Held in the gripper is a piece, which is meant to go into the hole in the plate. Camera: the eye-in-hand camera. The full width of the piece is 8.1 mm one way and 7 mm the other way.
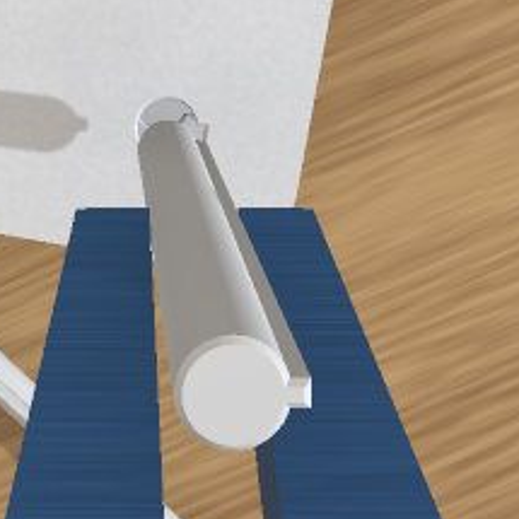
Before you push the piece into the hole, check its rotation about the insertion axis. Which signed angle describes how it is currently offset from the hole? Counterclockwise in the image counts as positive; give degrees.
+9.9°
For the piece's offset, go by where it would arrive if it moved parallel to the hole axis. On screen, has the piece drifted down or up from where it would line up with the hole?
Down
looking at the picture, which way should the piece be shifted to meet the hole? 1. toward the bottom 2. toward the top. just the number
2
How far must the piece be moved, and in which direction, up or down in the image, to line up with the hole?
1.3 mm up
